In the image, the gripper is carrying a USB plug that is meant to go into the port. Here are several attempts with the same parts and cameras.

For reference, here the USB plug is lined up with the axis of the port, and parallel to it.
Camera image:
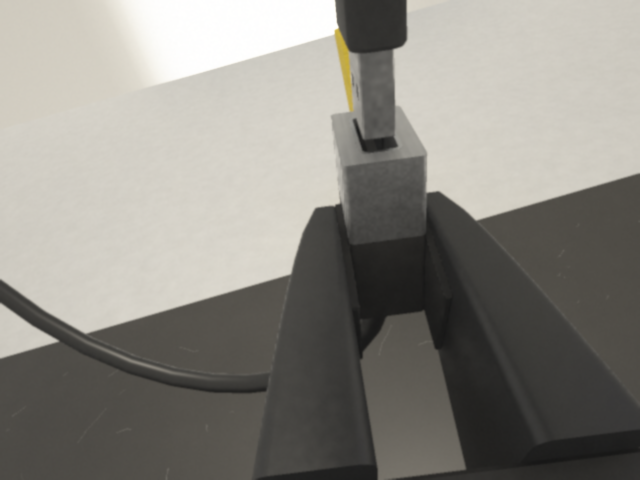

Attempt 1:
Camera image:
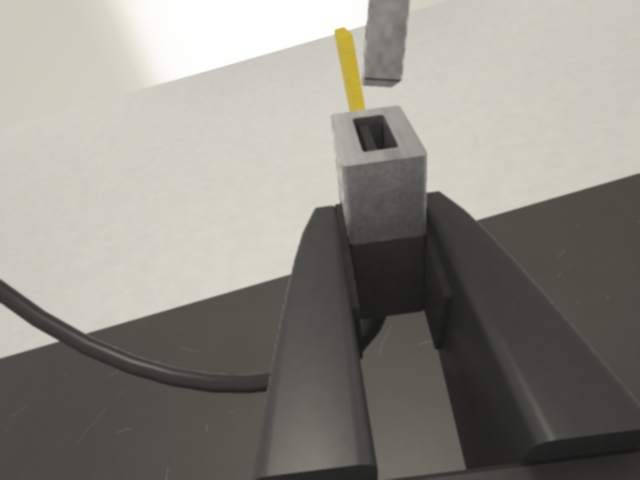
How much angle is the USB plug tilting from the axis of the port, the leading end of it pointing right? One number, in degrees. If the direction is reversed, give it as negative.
-8
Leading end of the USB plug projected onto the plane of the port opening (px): (382, 147)
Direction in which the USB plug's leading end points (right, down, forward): [-0.06, 0.96, 0.27]

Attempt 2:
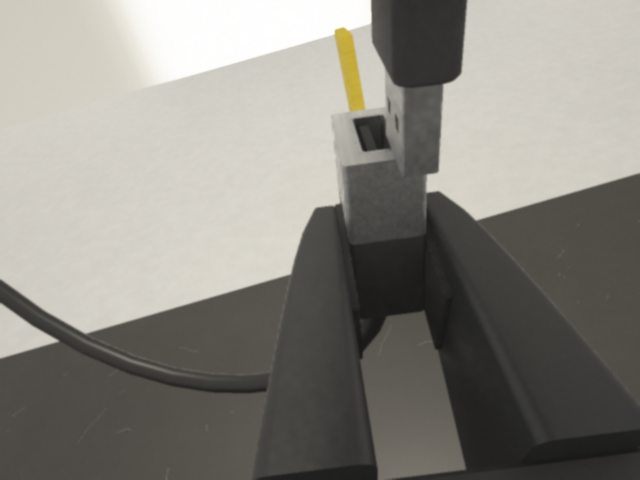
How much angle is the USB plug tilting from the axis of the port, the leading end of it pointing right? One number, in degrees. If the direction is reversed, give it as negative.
-1
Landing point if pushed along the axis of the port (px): (410, 156)
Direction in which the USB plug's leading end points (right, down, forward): [0.11, 0.78, 0.62]

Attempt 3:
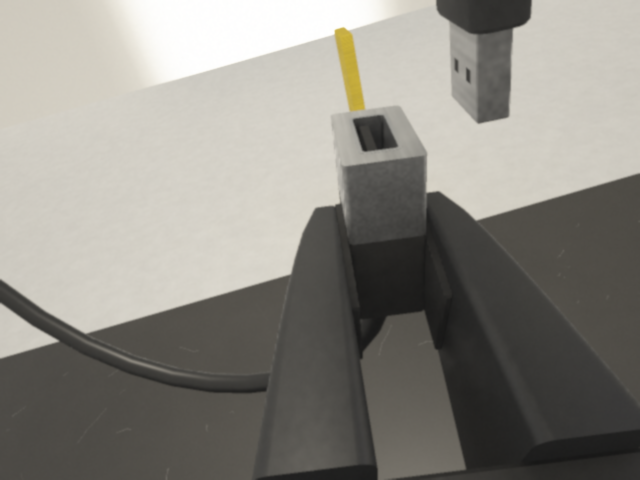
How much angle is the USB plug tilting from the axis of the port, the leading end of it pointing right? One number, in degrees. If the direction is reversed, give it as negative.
5
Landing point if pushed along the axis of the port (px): (477, 118)
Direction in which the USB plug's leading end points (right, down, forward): [0.19, 0.80, 0.57]
